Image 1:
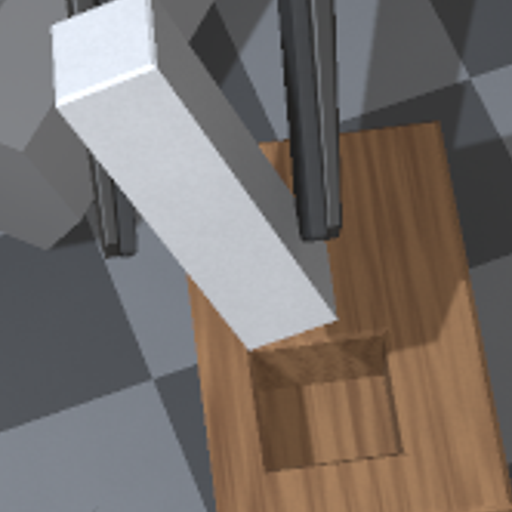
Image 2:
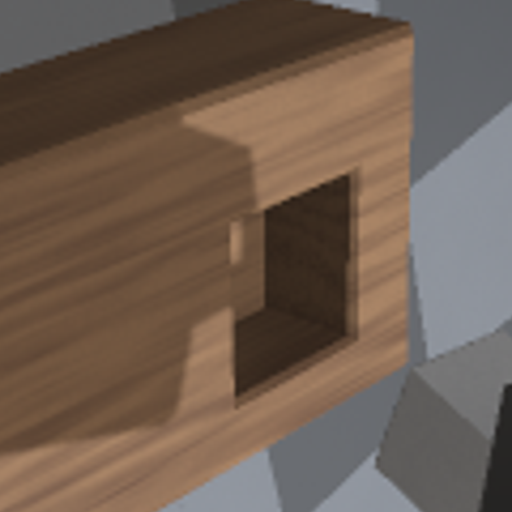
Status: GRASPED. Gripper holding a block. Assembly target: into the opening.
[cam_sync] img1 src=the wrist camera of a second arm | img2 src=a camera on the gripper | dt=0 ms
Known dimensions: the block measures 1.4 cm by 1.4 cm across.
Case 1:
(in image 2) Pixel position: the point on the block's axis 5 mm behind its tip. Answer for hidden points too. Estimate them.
(467, 424)

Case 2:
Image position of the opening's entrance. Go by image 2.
(297, 285)

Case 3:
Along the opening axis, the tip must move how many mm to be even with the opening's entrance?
23 mm

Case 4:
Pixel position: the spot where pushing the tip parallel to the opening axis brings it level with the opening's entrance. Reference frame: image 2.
(269, 336)

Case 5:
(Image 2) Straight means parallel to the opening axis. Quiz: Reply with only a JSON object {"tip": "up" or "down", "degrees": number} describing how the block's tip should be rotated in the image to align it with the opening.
{"tip": "down", "degrees": 21}

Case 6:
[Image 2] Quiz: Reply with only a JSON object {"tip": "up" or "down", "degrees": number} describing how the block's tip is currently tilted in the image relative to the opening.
{"tip": "up", "degrees": 21}

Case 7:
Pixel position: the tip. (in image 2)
(434, 394)

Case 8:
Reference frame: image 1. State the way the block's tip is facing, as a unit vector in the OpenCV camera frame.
[0.38, 0.47, 0.80]

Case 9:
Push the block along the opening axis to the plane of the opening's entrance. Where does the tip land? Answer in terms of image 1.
(294, 374)

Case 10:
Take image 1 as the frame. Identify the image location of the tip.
(289, 299)

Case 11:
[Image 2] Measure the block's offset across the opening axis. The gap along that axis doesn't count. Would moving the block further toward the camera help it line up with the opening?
No

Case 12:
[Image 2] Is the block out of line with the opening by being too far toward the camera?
Yes

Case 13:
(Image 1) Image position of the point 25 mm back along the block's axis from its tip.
(217, 201)

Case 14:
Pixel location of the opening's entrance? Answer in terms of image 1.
(327, 399)

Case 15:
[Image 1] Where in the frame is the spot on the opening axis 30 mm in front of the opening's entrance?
(323, 300)

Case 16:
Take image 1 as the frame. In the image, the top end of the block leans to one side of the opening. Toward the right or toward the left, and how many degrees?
Toward the left, 21°

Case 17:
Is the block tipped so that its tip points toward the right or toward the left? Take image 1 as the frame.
Its tip points toward the right.
